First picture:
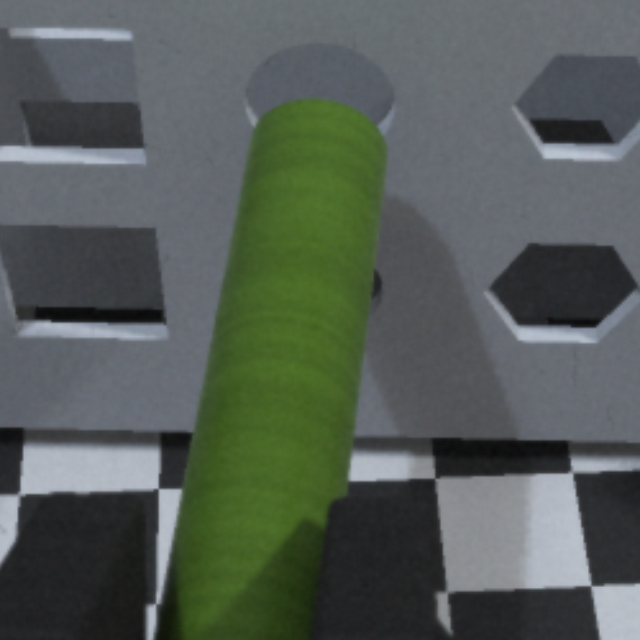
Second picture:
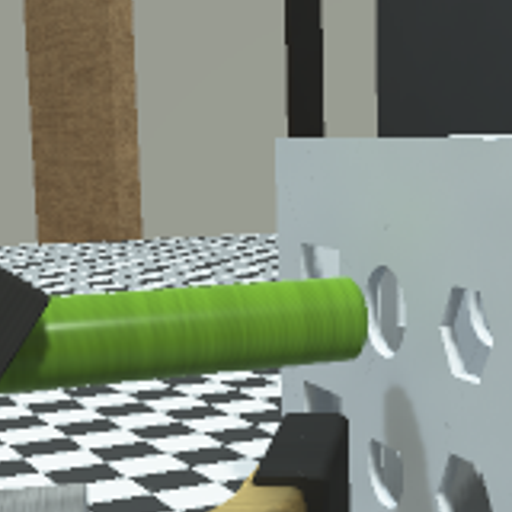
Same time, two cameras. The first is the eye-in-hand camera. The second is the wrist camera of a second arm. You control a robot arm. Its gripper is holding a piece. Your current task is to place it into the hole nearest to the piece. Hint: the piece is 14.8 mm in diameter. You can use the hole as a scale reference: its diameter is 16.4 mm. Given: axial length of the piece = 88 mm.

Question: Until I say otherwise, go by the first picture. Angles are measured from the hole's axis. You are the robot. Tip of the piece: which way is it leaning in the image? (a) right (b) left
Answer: a
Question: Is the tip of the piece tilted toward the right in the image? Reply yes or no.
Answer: yes
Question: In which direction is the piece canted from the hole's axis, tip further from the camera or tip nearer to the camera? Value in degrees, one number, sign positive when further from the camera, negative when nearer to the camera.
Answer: -1
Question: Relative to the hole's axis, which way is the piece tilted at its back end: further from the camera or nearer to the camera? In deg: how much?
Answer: 1° further
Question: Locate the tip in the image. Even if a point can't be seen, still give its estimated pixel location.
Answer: (320, 143)
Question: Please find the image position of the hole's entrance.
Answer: (320, 103)
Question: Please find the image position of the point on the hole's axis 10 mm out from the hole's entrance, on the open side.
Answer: (316, 165)
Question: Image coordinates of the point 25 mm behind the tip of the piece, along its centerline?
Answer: (293, 315)
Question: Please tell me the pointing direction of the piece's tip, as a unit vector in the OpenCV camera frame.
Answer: [0.09, -0.77, 0.63]
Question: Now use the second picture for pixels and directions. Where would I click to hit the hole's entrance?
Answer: (384, 311)
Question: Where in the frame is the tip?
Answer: (356, 317)
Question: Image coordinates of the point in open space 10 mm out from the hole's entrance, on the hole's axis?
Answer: (333, 315)
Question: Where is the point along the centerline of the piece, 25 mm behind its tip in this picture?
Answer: (217, 329)
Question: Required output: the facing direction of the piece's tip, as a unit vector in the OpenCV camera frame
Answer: [0.90, -0.09, 0.42]
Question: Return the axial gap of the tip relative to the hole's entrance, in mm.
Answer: 5.7
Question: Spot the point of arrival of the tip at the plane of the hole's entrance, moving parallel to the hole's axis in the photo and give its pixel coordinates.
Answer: (384, 315)
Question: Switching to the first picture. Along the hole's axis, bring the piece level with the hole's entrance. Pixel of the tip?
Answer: (322, 108)
